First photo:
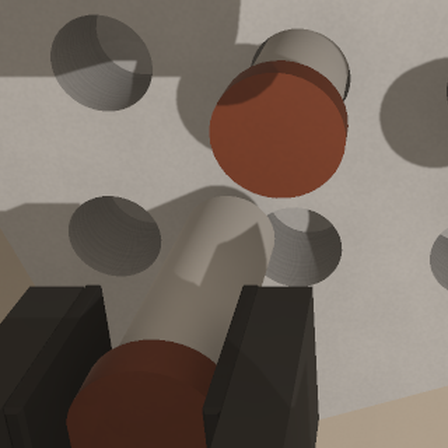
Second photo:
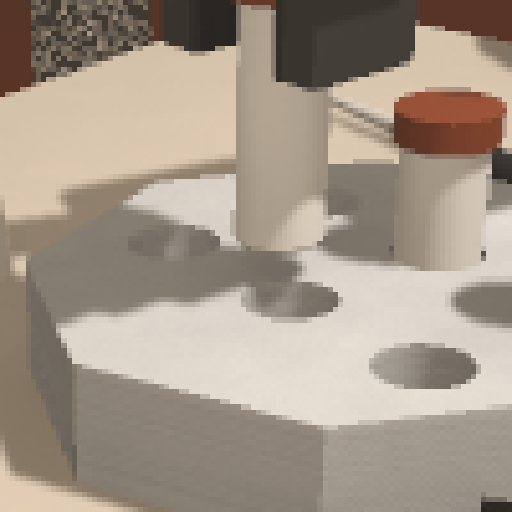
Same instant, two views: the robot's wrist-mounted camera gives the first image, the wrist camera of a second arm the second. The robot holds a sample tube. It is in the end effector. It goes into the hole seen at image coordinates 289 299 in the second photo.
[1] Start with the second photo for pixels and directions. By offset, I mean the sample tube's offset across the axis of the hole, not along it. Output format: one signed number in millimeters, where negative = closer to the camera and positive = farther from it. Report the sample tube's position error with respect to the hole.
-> 12.3

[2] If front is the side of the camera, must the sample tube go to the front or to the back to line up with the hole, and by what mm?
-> To the front, 12.3 mm.

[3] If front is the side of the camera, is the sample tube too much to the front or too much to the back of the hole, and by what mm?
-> Too much to the back, 12.3 mm.

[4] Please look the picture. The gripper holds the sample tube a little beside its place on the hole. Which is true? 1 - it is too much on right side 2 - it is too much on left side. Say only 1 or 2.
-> 2
